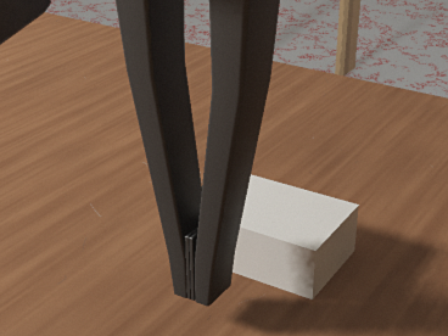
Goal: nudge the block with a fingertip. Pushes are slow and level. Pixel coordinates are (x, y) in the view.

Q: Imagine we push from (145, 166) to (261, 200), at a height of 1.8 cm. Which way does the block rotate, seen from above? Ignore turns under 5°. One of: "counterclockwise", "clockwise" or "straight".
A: clockwise

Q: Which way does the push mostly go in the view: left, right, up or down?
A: right
